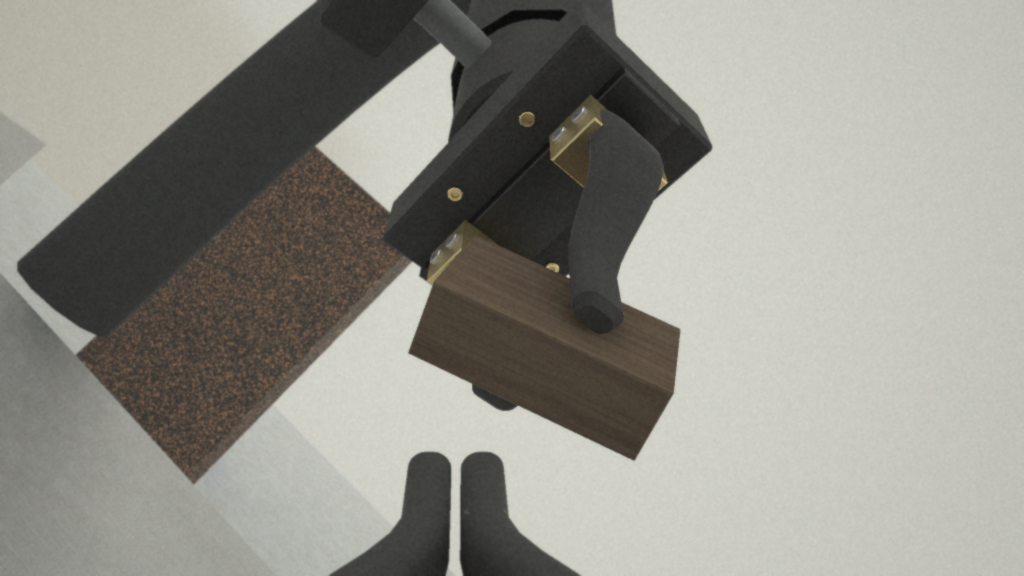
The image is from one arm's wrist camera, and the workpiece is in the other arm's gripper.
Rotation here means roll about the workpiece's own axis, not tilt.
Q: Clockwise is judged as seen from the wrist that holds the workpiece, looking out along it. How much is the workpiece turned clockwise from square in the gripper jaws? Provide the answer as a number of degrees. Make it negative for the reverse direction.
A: 23
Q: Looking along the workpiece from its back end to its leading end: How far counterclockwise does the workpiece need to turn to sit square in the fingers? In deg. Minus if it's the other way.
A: 23
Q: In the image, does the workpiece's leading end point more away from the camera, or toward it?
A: Toward
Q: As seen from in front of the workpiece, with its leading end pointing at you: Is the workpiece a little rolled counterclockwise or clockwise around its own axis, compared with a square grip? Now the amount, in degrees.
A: Counterclockwise, 23°
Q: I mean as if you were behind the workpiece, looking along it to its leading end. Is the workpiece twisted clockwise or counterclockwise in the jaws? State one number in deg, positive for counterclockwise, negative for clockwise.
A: -23
